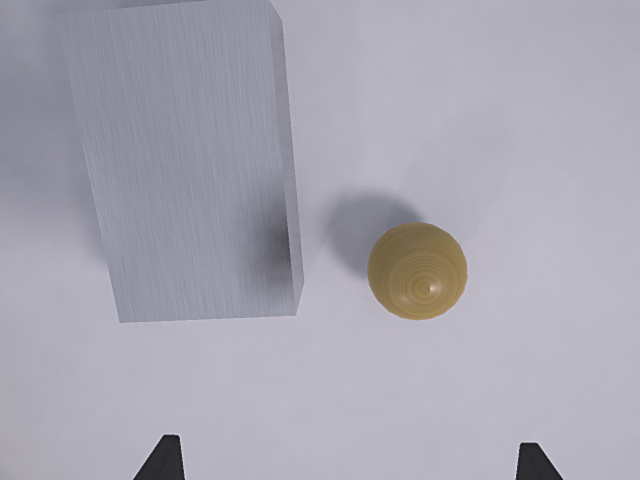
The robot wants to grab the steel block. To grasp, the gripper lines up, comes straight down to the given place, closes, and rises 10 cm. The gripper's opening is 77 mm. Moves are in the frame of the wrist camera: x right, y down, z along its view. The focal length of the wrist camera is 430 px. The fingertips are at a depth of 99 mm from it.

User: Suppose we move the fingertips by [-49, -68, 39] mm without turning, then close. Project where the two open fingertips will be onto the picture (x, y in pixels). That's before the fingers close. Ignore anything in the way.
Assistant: [68, 189] and [304, 187]

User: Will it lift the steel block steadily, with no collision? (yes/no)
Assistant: no

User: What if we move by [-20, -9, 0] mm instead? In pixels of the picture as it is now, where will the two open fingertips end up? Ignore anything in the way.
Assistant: [95, 420] and [426, 426]

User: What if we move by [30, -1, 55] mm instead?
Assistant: [312, 379] and [530, 382]
